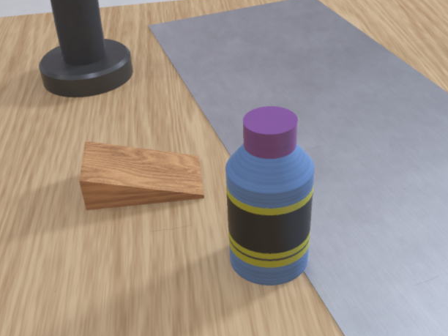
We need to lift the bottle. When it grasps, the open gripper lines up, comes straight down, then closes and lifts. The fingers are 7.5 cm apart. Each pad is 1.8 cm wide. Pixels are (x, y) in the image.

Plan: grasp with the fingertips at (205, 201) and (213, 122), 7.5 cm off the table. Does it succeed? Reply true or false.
false
